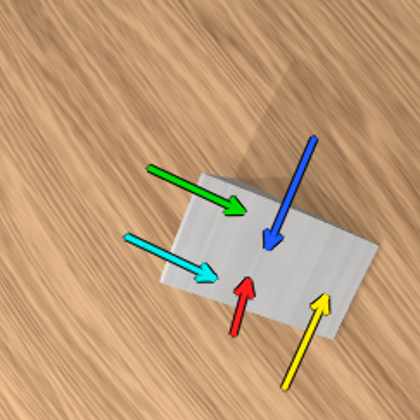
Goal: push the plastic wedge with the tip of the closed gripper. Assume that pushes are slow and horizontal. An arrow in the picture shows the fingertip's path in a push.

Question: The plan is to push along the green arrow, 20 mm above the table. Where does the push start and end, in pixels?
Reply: From (150, 168) to (241, 211)

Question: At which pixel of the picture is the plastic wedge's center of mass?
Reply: (253, 249)

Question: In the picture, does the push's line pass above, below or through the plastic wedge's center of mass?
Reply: Above it

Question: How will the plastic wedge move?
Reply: It slides, and turns clockwise by about 20° (seen from above).
